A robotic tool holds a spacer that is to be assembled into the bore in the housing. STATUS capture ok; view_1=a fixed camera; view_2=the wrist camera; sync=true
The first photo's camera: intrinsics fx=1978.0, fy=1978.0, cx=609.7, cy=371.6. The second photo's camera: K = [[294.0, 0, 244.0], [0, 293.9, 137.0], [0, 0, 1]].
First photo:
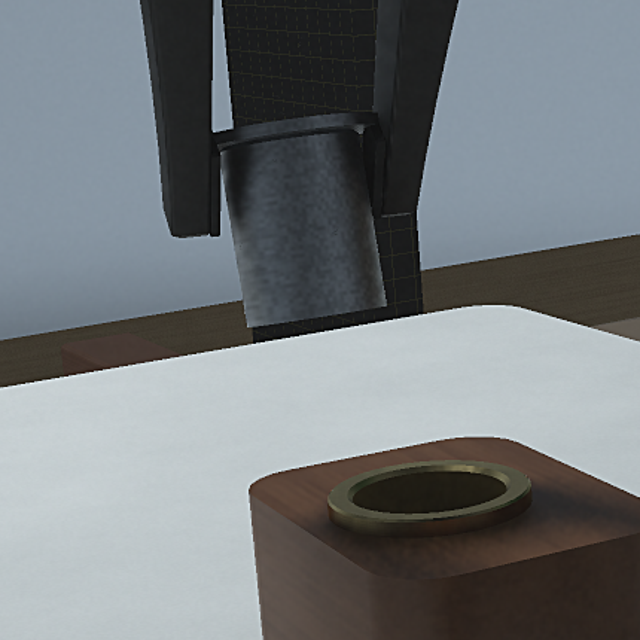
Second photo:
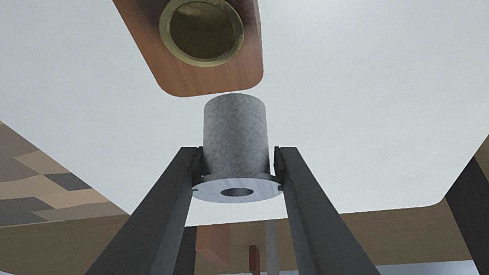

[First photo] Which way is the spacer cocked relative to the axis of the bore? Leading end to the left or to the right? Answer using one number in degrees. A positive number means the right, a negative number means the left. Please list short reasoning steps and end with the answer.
Leading end at (317, 316)
30 mm back along its center line: (288, 141)
If it were straight, that would be at (302, 140)
The difference has a component of 14.7 px to the left
At about 6.03 px/mm, that's 14.7 / 6.03 = 2.4 mm
Its rear end leans asin(2.4 / 30) = 5° that way, so its leading end points to the right
Final answer: 5
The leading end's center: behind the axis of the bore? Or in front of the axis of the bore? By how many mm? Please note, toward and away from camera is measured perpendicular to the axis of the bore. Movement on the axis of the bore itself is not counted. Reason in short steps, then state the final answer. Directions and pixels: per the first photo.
The first photo: leading end at (317, 316), bore at (429, 488)
The second photo: leading end at (234, 110), bore at (201, 34)
Let g be the gap along the axis, d the offset away from the first photo's camera, and s the offset to the right in the first photo
s ≈ -16.5 mm
In the first photo it looks 30.5 mm out along the axis: 0.96 g + 0.29 d + 0.01 s = 30.5
In the second photo it looks 25.0 mm out along the axis: 0.57 g + 0.82 d + 0.01 s = 25.0
Solving: g = 28.7 mm, d = 10.7 mm
Final answer: behind, 10.7 mm
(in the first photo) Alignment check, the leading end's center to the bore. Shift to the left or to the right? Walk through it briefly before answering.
Leading end at (317, 316), bore at (429, 488)
Gap along the axis ≈ 28.8 mm
Pushed straight in, it lands at (331, 478)
Its miss has a component of 97.0 px to the left
Scale that way ≈ 5.88 px/mm
Offset = 97.0 / 5.88 = 16.5 mm
Final answer: right
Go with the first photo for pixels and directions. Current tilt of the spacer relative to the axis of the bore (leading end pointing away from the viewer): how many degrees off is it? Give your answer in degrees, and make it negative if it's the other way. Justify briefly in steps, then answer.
If it were straight, the spacer would be seen about 78° from end-on
It's seen about 89° from end-on
Its rear end leans 89 - 78 = 11° away from the viewer, so its leading end points toward the viewer
Final answer: -11
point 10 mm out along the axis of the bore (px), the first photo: (425, 431)
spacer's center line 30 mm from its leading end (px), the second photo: (236, 186)
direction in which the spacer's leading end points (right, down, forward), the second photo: [-0.04, -0.90, 0.43]
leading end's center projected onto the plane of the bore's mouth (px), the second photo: (236, 62)
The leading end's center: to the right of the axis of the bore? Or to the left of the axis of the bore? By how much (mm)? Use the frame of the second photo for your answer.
right, 15.5 mm
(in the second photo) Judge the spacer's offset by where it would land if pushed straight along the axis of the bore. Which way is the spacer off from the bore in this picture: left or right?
right
